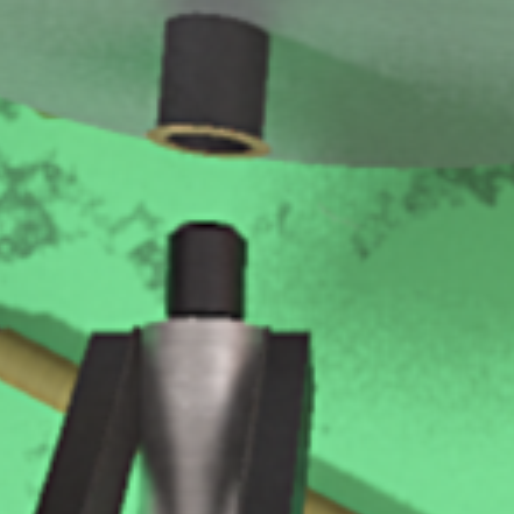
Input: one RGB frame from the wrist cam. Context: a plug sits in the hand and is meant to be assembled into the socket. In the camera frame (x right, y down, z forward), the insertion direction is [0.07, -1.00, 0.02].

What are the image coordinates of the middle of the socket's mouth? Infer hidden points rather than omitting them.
[209, 143]
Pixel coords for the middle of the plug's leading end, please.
[207, 227]
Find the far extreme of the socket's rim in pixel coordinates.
[208, 152]
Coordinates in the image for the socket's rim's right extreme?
[253, 148]
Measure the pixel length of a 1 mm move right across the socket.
7.6
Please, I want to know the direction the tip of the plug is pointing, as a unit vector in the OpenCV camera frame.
[0.00, -0.99, 0.10]
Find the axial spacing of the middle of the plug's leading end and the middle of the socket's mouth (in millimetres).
11
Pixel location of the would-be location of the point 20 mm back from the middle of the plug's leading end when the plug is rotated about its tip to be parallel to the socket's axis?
[195, 373]
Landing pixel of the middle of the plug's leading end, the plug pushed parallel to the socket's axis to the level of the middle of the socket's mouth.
[213, 147]
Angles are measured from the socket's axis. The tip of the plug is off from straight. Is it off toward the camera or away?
away
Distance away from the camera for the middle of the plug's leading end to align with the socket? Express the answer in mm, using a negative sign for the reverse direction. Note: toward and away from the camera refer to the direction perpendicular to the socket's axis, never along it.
-2
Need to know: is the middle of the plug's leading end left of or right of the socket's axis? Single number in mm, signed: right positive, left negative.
1
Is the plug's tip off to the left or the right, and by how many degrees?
The left, 3°
